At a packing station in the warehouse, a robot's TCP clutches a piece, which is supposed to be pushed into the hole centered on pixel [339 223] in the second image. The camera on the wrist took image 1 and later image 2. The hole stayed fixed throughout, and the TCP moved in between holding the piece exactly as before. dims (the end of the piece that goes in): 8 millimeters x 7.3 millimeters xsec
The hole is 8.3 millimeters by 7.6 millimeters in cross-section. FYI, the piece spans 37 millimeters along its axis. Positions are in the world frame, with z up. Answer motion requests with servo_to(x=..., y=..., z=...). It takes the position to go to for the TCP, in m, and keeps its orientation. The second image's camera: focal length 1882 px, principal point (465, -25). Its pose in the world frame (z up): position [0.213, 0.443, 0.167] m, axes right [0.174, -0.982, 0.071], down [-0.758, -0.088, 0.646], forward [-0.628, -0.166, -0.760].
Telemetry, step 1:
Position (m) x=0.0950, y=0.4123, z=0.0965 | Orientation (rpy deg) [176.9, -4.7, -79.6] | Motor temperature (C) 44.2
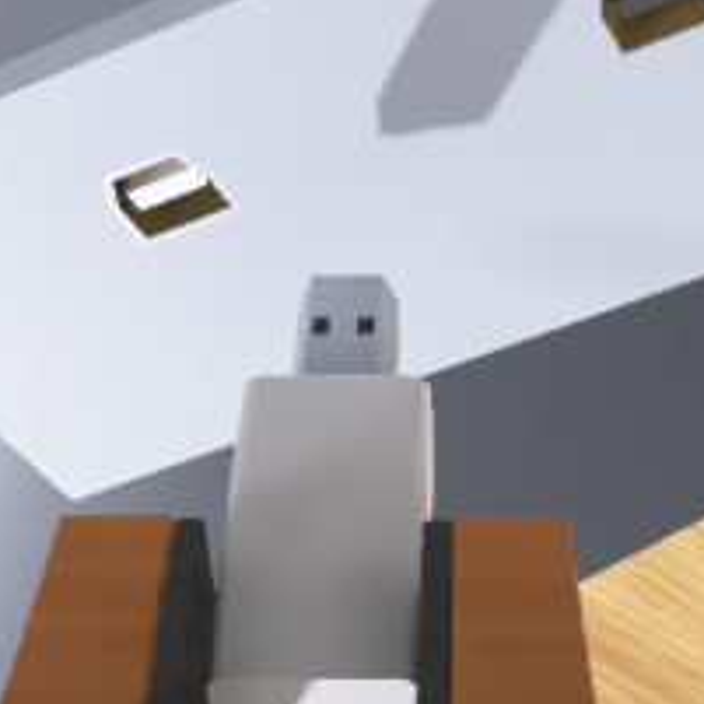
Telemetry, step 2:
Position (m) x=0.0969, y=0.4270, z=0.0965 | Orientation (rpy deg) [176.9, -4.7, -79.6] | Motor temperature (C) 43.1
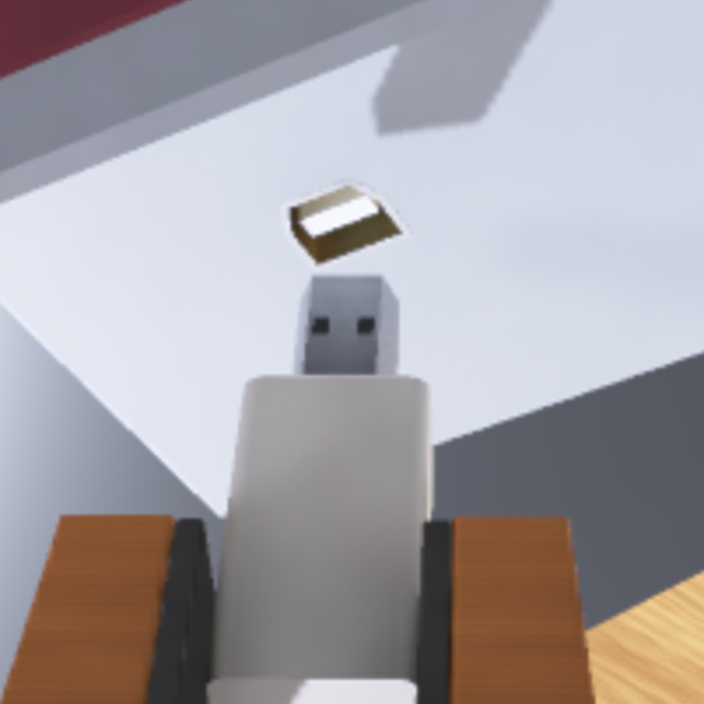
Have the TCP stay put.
servo_to(x=0.0969, y=0.4270, z=0.0965)
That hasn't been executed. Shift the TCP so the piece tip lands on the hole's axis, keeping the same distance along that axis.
servo_to(x=0.0970, y=0.4277, z=0.0965)
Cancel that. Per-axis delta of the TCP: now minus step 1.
x=0.0019, y=0.0147, z=0.0000
